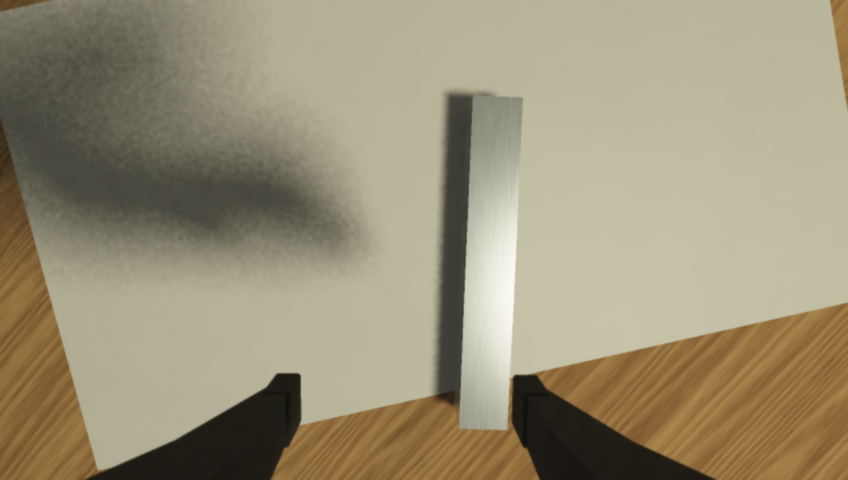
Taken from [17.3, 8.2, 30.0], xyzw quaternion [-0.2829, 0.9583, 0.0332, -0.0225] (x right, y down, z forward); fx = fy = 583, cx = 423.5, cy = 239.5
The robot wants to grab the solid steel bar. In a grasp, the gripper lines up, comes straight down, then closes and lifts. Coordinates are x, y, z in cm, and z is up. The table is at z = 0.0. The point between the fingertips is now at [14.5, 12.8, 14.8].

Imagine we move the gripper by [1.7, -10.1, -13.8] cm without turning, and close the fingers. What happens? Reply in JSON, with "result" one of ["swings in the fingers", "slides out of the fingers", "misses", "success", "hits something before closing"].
{"result": "swings in the fingers"}

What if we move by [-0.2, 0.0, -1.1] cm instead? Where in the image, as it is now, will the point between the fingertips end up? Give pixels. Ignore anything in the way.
[413, 388]

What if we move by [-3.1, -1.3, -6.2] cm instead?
[496, 355]
